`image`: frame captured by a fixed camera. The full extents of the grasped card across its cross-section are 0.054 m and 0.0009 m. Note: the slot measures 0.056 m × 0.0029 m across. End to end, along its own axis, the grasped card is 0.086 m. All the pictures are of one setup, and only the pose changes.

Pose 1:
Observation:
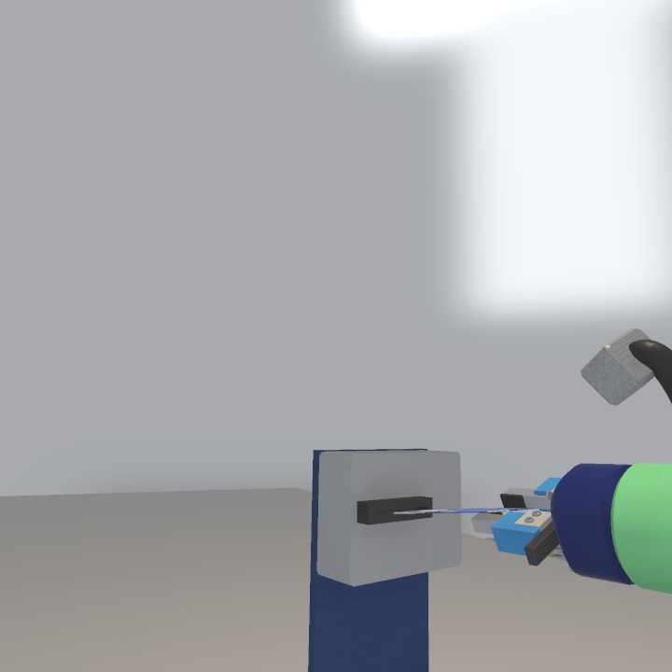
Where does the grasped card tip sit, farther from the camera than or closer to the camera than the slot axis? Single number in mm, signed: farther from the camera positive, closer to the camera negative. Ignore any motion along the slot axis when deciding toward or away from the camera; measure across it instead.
2.9

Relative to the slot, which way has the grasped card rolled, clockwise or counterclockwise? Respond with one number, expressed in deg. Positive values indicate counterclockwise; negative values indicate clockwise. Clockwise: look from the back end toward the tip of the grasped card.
-1

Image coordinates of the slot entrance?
(402, 510)

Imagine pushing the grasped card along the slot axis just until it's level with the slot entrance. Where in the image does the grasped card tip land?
(404, 509)

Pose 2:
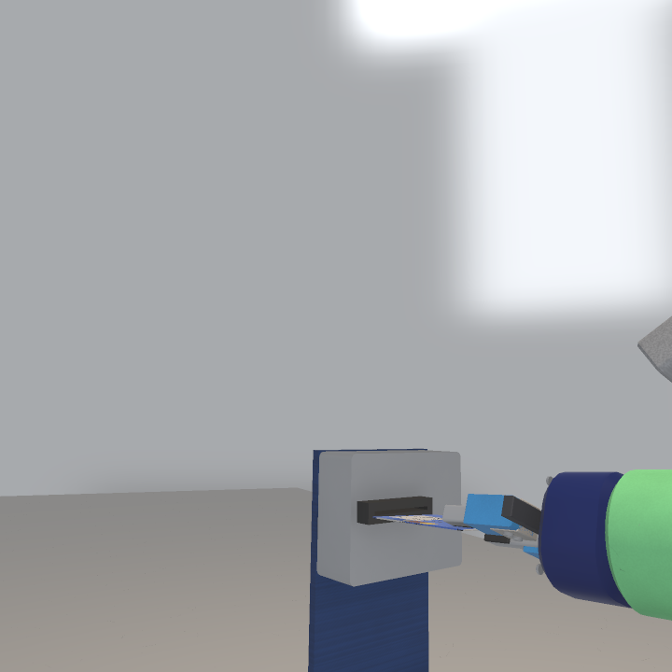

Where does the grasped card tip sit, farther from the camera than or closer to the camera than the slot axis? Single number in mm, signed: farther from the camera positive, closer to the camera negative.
-27.5

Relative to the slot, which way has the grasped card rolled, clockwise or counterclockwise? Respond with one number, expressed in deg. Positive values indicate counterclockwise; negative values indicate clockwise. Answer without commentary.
-2

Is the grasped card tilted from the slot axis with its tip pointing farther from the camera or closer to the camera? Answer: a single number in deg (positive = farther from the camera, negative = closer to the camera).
7

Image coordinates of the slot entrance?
(402, 510)

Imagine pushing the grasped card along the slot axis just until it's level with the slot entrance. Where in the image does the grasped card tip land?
(375, 510)

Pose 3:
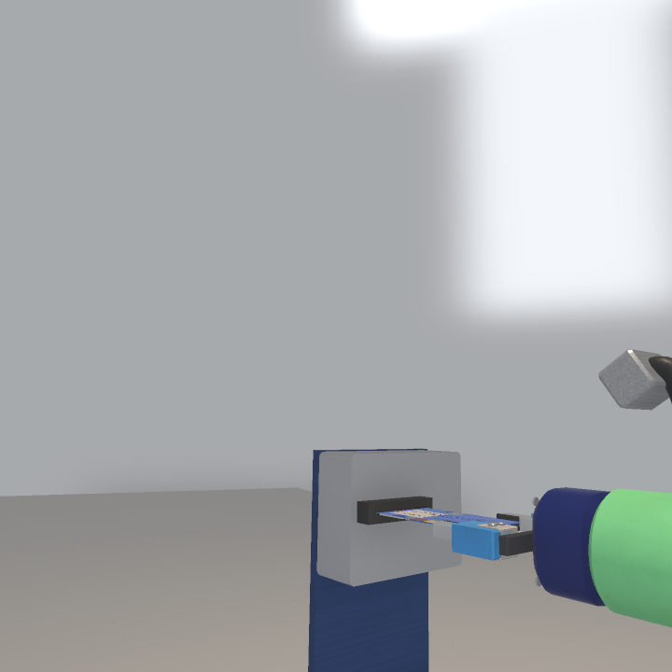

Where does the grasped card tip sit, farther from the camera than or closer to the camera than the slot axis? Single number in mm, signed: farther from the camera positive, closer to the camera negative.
-0.1

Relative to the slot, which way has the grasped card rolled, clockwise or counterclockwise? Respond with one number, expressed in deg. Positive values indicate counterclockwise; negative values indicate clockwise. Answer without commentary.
0

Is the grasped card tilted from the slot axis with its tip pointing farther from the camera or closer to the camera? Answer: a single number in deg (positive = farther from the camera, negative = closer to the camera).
0

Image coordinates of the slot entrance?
(402, 510)

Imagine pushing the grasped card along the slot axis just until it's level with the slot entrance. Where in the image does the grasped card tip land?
(401, 510)

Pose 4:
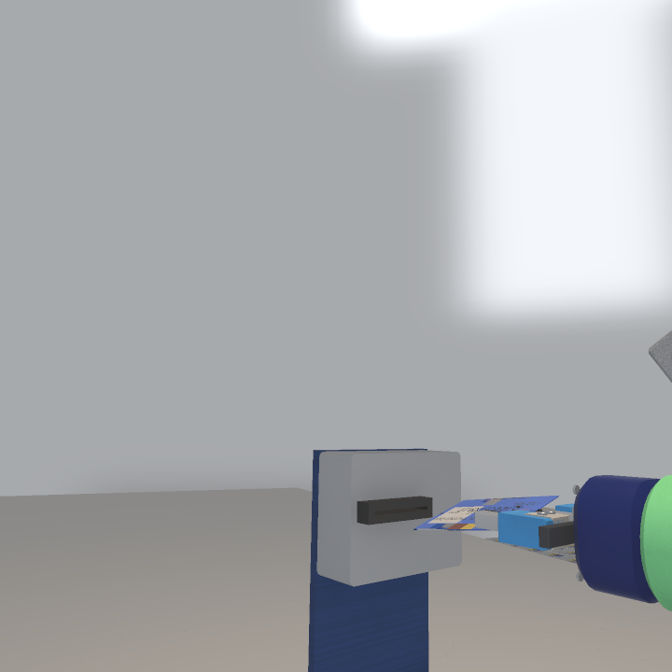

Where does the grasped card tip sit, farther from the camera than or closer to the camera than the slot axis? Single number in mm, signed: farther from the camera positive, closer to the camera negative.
7.1

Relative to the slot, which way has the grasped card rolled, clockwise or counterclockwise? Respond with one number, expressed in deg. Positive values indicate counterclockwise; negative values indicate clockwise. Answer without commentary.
18

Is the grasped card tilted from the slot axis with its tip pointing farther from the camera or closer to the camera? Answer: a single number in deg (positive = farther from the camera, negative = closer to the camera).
7

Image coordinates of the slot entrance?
(402, 510)

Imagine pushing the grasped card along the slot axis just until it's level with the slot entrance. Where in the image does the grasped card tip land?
(408, 509)
